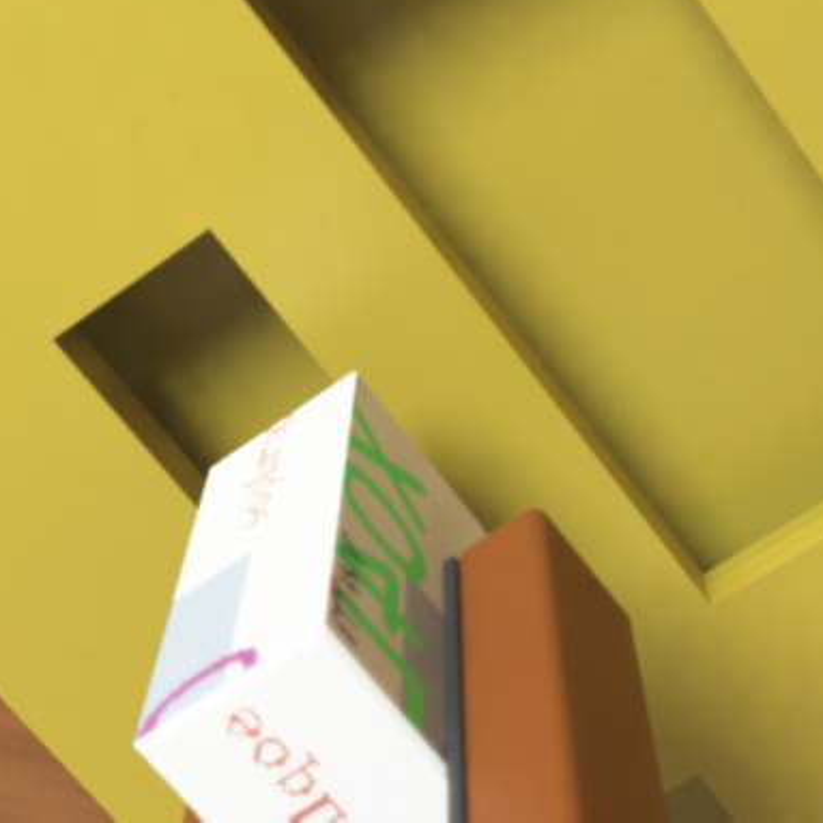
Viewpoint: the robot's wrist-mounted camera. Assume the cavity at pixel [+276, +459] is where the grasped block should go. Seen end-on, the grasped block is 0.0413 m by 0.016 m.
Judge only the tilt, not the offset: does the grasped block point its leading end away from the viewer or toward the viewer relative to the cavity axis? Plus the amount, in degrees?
0 degrees
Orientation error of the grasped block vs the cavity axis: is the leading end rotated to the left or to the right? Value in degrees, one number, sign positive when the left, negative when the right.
0
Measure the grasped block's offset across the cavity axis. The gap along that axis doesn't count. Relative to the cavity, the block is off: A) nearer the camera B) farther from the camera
B
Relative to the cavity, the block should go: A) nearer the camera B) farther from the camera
A
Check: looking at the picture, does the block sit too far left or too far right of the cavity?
Too far right
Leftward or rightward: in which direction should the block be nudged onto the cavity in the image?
Leftward
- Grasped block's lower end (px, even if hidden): (423, 586)
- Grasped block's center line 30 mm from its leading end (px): (416, 793)
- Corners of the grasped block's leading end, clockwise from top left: (220, 467), (354, 376), (617, 700), (486, 779)
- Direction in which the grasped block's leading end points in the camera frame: [0.02, -0.34, 0.94]
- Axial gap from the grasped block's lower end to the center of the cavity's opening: 1.19 cm
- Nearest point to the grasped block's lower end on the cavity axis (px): (263, 519)
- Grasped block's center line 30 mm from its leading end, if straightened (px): (416, 793)
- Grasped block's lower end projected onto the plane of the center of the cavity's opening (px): (425, 522)
